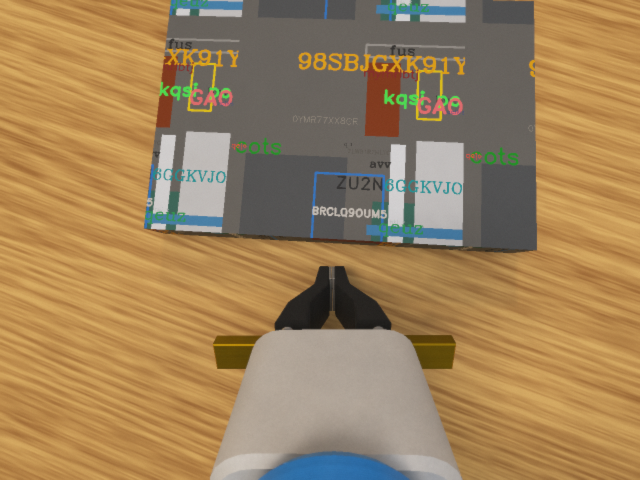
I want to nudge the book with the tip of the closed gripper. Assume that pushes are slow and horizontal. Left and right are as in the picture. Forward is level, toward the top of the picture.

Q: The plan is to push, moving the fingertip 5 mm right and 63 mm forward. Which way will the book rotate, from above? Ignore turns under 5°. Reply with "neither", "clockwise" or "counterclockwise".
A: neither

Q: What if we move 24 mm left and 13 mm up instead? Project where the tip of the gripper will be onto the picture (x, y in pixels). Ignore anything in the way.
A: [285, 282]

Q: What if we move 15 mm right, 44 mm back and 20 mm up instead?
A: [364, 375]

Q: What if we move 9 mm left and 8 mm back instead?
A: [316, 296]

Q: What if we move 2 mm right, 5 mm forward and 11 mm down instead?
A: [335, 272]

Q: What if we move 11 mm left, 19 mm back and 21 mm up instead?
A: [310, 322]
